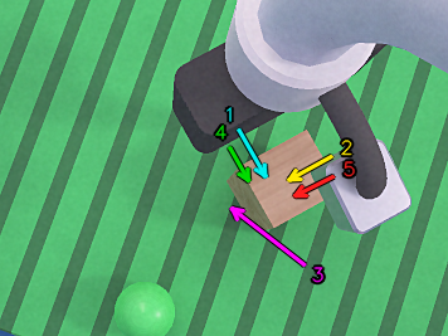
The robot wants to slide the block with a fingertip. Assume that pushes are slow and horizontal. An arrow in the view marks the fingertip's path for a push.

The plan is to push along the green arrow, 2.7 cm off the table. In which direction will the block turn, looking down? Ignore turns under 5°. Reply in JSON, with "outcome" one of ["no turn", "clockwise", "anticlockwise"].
{"outcome": "anticlockwise"}
